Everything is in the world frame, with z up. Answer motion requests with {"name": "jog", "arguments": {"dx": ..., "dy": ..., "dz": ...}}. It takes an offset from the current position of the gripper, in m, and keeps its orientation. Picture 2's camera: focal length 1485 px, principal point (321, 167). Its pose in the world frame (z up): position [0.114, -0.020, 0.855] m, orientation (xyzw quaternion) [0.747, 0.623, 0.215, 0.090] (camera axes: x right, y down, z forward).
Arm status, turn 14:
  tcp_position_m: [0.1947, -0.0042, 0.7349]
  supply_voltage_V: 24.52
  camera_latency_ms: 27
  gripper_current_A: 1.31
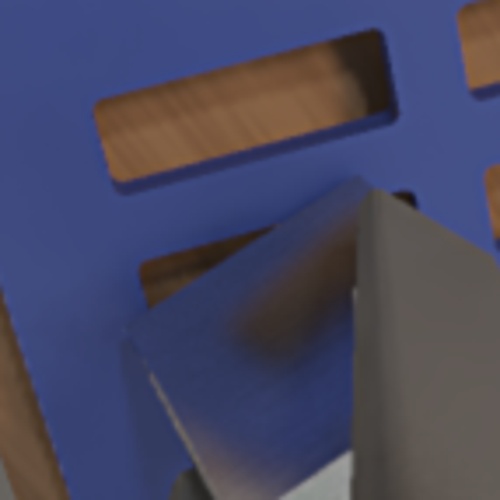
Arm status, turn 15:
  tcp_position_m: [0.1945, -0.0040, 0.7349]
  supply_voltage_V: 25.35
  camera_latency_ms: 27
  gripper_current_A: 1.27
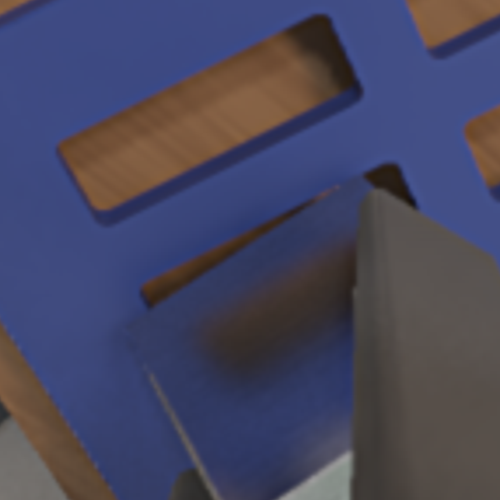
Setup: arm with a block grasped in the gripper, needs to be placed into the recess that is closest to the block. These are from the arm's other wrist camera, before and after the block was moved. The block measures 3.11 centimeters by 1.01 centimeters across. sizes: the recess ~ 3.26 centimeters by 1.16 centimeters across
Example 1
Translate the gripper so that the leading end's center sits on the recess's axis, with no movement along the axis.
{"name": "jog", "arguments": {"dx": 0.0002, "dy": 0.0034, "dz": 0.0000}}
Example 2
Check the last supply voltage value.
25.35 V
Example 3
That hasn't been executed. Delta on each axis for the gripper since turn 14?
[-0.0002, 0.0002, 0.0000]
